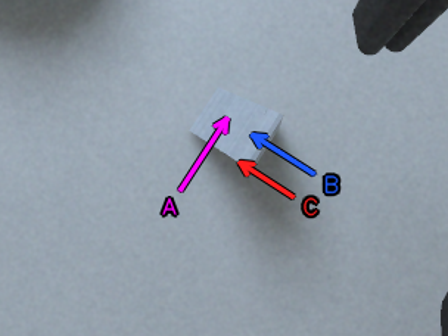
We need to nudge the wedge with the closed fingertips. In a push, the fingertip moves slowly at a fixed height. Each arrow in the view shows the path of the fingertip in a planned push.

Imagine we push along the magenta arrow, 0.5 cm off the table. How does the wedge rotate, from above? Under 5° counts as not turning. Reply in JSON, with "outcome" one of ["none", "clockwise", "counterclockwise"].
{"outcome": "clockwise"}
